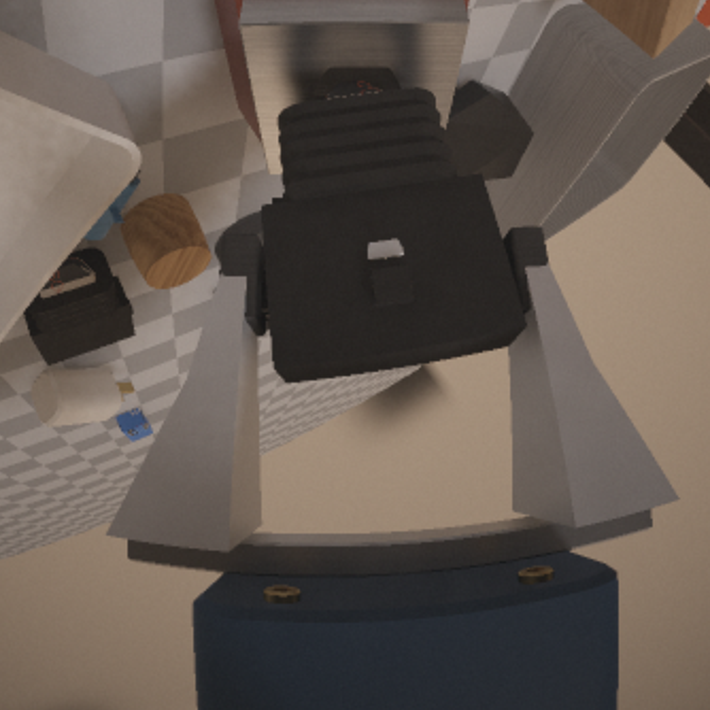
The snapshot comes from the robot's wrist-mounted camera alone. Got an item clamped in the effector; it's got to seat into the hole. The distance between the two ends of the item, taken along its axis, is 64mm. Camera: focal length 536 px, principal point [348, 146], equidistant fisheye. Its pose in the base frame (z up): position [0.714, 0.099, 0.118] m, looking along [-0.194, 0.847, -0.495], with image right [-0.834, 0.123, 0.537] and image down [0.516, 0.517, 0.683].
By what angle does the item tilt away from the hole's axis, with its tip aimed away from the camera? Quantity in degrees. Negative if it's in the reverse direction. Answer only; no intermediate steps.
0
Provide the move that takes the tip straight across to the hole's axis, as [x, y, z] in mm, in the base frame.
[-1.5, 1.0, 1.0]
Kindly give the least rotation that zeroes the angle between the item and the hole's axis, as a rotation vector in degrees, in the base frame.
[1, 6, 0]
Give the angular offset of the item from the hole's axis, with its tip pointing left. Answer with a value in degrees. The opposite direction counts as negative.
6
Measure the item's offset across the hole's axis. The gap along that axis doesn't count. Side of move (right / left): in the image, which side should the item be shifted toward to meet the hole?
Right
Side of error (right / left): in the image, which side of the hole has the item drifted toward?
Left
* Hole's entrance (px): [358, 81]
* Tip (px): [350, 87]
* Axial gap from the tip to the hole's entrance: 2.6 mm
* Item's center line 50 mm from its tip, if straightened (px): [357, 288]
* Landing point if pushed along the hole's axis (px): [350, 79]
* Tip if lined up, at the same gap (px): [358, 89]
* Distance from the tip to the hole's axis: 2.1 mm
